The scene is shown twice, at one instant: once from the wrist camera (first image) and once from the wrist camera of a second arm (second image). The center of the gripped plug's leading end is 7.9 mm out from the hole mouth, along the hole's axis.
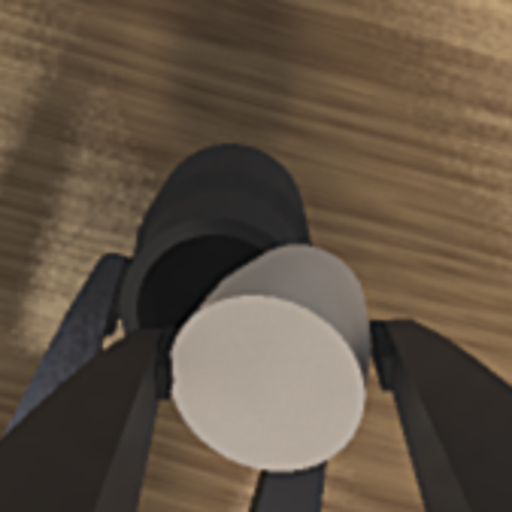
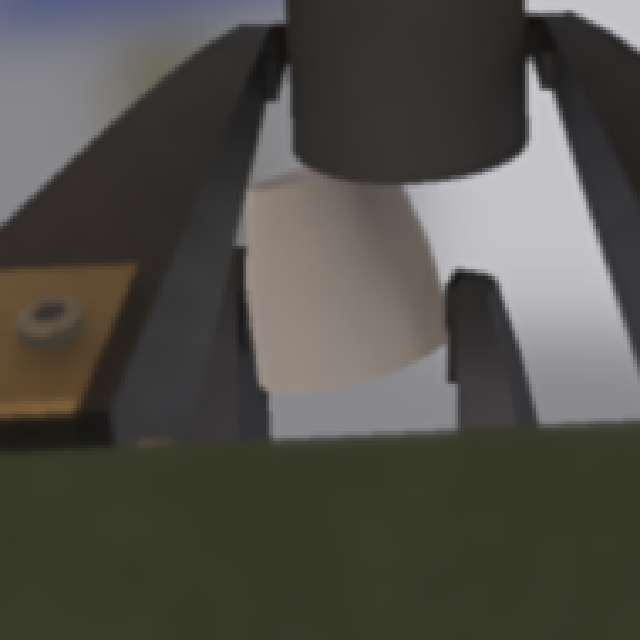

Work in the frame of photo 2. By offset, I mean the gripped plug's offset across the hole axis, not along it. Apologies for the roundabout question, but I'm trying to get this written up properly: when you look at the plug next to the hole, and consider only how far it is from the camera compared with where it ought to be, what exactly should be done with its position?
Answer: Move it closer to the camera
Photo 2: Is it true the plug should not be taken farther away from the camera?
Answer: Yes
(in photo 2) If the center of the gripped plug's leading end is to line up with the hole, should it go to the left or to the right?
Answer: Right
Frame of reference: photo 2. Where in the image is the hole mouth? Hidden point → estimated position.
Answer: [411, 138]
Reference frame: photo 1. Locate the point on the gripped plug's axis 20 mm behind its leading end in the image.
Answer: [279, 355]
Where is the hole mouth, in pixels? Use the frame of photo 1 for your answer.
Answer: [214, 310]
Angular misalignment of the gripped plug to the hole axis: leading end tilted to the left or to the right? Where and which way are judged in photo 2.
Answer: Left
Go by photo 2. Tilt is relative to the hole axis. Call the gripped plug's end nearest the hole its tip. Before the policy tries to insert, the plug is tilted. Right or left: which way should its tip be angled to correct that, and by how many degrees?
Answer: Right, 10.0 degrees
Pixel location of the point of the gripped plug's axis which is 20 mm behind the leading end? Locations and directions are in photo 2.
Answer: [345, 290]
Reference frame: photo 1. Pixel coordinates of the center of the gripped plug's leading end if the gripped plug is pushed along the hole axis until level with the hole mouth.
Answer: [301, 291]
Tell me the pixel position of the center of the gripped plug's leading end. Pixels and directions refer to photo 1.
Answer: [302, 303]
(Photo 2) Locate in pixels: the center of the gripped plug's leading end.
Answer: [319, 170]
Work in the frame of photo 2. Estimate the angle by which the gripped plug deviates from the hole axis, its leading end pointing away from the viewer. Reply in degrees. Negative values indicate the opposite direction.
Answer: 14.8
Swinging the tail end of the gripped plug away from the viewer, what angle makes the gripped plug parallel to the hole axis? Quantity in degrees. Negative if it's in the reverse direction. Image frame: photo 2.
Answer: 14.8
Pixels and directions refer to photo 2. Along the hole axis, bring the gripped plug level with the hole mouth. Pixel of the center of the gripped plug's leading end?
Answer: [317, 125]
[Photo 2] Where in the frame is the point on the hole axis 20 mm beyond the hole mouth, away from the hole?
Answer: [415, 257]
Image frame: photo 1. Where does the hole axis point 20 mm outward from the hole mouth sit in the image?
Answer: [208, 343]
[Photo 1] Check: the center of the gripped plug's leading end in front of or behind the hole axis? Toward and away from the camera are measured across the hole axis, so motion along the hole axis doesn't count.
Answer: In front
